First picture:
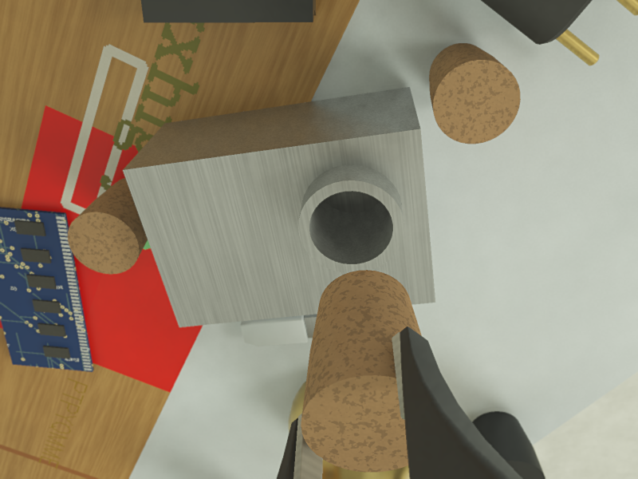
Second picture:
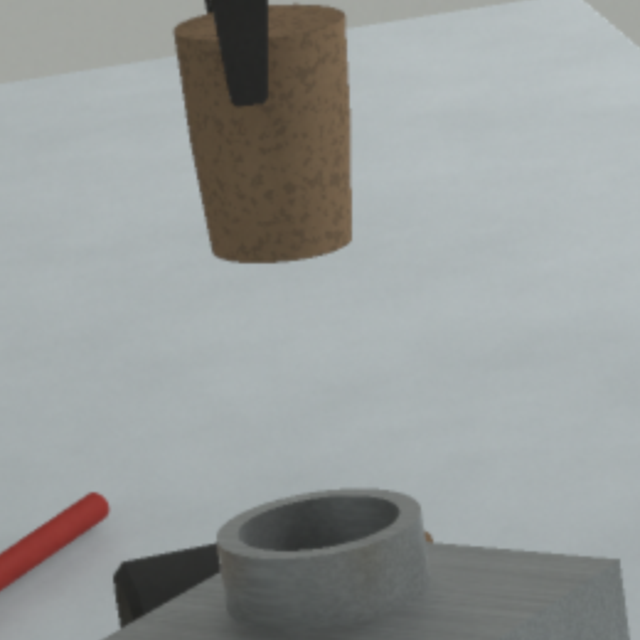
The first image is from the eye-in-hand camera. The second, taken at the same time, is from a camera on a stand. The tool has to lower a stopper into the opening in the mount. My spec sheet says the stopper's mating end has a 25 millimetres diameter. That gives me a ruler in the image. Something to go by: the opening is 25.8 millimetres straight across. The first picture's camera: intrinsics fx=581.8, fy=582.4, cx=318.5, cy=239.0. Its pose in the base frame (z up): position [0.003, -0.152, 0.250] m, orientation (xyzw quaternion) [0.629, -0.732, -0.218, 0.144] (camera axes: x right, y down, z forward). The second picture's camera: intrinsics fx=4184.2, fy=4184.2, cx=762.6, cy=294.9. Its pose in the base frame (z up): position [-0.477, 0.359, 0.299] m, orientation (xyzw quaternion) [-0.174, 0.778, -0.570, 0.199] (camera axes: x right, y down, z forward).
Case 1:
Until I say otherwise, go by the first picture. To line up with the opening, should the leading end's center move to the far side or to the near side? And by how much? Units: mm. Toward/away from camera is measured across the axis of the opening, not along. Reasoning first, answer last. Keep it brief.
The first picture: leading end at (364, 307), opening at (351, 229)
The second picture: leading end at (282, 244), opening at (318, 522)
Let g be the gap along the axis, d the offset away from the first picture's camera, and s the offset to the right in the first picture
s ≈ 4.0 mm
In the first picture it looks 18.6 mm out along the axis: 0.48 g + 0.87 d - 0.02 s = 18.6
In the second picture it looks 43.8 mm out along the axis: 0.95 g - 0.23 d + 0.21 s = 43.8
Solving: g = 44.5 mm, d = -3.1 mm
So: far side, 3.1 mm
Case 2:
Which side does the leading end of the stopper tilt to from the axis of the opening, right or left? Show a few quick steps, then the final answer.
Leading end at (364, 307)
30 mm back along its center line: (370, 404)
If it were straight, that would be at (365, 400)
The difference has a component of 5.0 px right
At about 5.16 px/mm, that's 5.0 / 5.16 = 1.0 mm
Its back end leans asin(1.0 / 30) = 2° that way, so its leading end points left
So: left
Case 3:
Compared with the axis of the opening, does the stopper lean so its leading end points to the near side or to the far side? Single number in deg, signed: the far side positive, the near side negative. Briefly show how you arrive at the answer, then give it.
Leading end at (364, 307)
30 mm back along its center line: (370, 404)
If it were straight, that would be at (365, 400)
The difference has a component of 3.4 px to the far side
At about 3.74 px/mm, that's 3.4 / 3.74 = 0.9 mm
Its back end leans asin(0.9 / 30) = 2° that way, so its leading end points to the near side
So: -2
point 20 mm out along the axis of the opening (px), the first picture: (349, 263)
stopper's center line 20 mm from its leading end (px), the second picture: (269, 120)
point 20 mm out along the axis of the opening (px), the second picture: (300, 402)
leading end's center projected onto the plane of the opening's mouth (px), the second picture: (321, 512)
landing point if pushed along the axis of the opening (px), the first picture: (364, 219)
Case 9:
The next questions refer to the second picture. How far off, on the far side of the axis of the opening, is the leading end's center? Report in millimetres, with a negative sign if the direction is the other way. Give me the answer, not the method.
5.1
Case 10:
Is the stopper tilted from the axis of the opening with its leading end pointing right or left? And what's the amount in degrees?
left, 3°
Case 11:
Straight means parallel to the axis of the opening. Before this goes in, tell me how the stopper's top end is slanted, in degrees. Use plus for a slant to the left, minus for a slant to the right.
-3°
